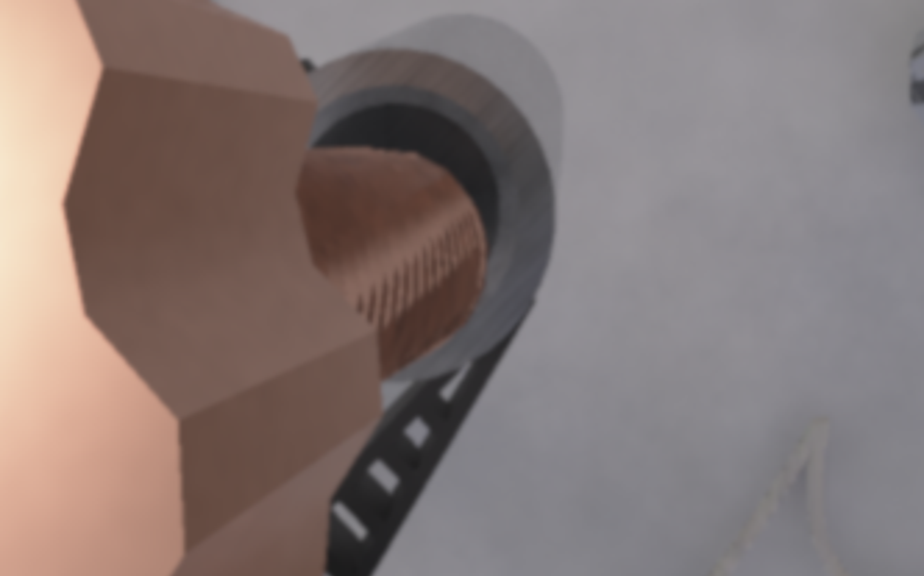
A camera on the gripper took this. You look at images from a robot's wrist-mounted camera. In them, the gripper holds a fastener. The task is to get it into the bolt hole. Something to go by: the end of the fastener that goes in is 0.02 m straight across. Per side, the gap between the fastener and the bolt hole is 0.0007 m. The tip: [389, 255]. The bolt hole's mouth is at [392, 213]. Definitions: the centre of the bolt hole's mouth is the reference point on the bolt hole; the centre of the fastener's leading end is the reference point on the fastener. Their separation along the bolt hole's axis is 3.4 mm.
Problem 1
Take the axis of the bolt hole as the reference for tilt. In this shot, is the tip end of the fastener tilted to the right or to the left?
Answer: It's tilted to the right.
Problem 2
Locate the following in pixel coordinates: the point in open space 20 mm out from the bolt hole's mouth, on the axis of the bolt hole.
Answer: [362, 256]
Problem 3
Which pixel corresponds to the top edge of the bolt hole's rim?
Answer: [393, 105]
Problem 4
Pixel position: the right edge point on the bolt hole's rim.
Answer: [499, 214]
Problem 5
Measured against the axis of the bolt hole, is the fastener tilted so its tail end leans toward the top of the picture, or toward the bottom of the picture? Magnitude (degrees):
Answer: 8° up
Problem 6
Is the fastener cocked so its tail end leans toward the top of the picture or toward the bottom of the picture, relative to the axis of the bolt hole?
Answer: Up
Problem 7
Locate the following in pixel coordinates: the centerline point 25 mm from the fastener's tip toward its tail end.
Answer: [318, 273]
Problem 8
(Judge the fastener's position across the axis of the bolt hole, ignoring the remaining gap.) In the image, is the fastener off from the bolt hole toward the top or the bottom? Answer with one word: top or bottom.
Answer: bottom
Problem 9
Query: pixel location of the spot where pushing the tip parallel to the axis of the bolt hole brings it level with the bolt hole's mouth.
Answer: [394, 248]
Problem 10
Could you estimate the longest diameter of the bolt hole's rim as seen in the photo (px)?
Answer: 218
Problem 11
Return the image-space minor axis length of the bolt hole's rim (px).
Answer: 211
